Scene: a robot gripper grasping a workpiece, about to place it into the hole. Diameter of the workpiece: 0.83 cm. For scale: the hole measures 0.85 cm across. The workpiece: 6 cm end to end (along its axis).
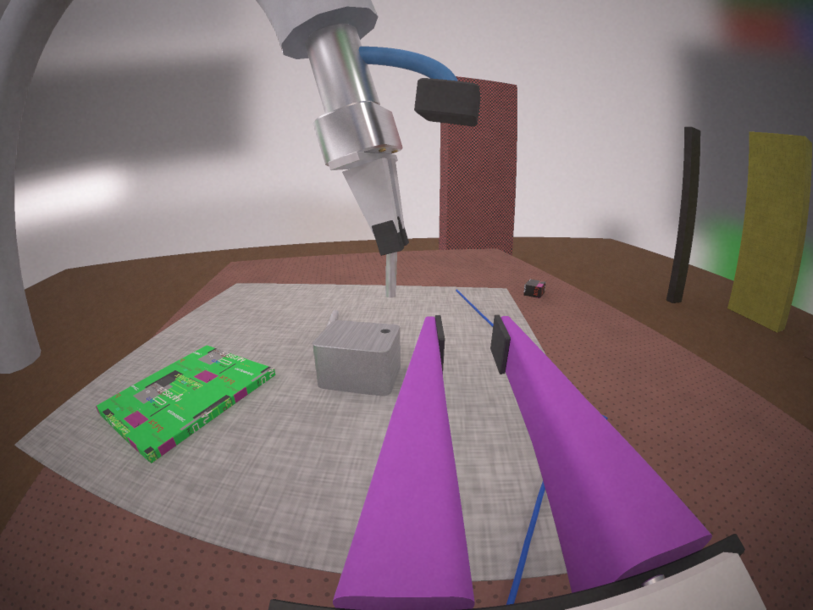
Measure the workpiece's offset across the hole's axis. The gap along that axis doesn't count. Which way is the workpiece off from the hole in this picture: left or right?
right

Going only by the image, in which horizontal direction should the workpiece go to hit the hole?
Leftward

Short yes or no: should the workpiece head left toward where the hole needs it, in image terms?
Yes
